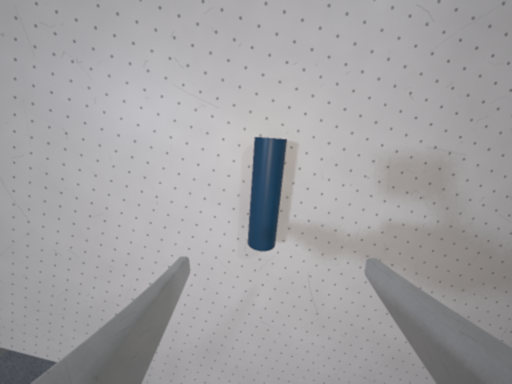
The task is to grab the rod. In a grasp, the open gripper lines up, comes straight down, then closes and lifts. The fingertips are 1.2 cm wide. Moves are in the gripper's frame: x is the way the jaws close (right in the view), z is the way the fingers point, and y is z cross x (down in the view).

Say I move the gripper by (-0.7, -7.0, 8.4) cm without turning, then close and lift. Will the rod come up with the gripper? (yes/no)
yes

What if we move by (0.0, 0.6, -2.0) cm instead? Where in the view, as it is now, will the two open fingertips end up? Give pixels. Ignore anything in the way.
(175, 302) and (387, 304)

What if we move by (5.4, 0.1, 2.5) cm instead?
(279, 243) and (424, 244)

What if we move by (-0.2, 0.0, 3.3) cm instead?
(202, 235) and (337, 236)

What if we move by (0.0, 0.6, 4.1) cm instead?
(209, 237) and (335, 238)

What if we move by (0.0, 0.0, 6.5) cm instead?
(215, 218) and (325, 219)

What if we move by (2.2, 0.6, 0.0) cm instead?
(228, 273) and (402, 275)

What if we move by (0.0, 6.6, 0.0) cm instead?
(199, 349) and (349, 352)

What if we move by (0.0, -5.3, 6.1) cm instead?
(210, 159) and (333, 159)
